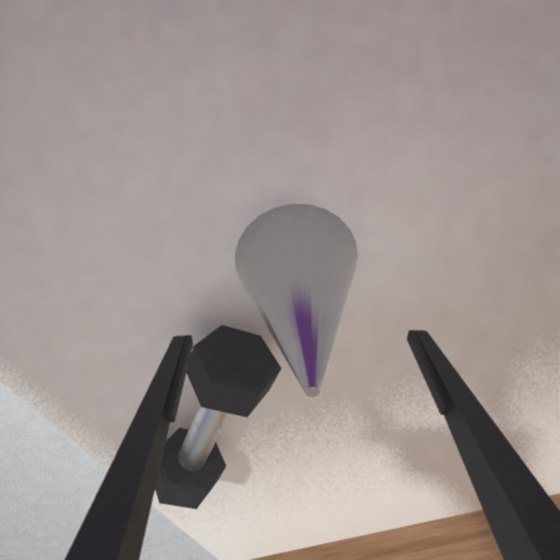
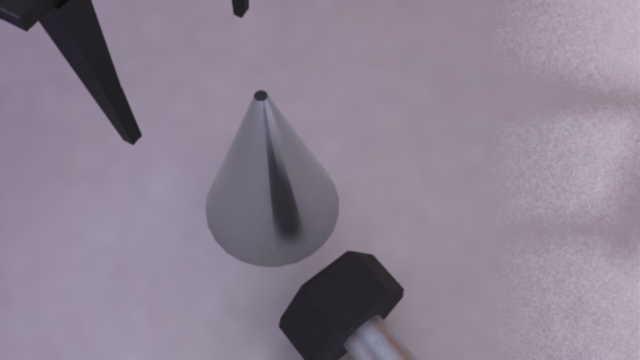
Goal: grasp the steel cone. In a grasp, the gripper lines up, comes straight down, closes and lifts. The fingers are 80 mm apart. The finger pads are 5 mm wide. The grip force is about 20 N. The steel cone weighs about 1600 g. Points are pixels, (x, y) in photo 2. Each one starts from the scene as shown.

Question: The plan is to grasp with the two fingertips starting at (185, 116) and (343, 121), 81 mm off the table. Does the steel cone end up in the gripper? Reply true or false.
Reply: false

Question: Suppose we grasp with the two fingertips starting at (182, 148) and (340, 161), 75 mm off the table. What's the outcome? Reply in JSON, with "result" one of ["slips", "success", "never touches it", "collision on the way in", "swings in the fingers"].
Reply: {"result": "slips"}
